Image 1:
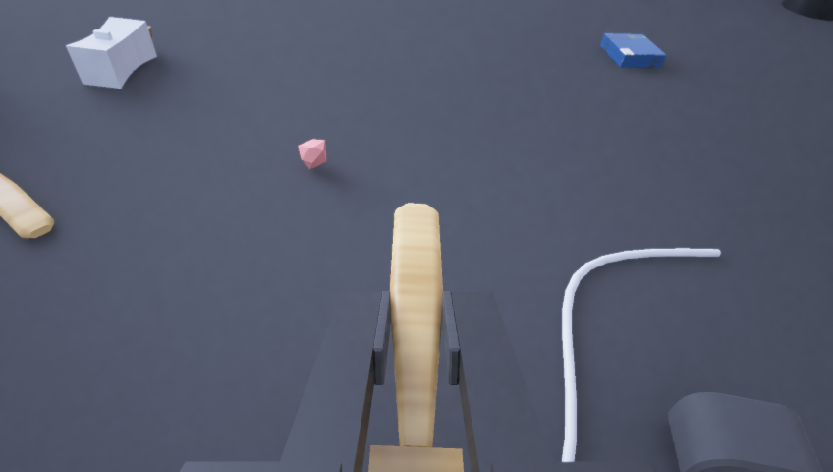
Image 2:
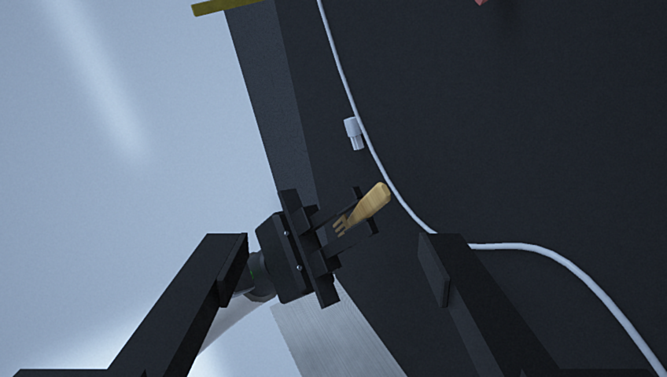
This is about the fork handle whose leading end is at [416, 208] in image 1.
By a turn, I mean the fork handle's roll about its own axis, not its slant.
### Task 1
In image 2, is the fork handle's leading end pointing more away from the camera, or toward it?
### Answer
Toward

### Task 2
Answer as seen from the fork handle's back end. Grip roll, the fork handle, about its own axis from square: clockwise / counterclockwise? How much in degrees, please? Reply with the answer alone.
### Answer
Clockwise, 4°
